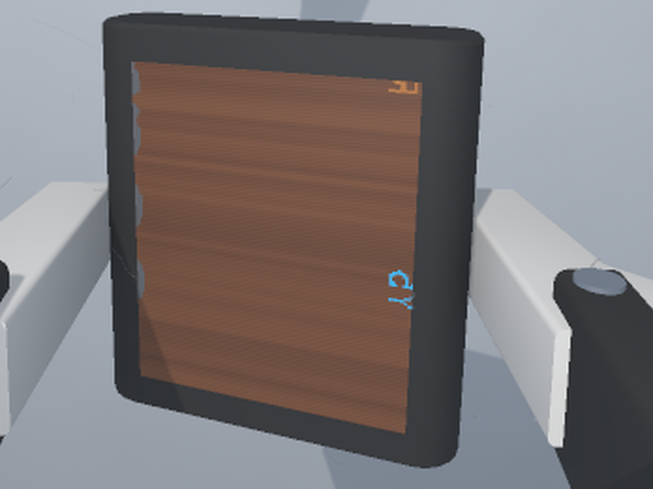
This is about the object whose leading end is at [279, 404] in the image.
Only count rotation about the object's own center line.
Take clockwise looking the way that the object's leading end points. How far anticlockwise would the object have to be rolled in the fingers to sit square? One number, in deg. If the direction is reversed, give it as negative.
+16.5
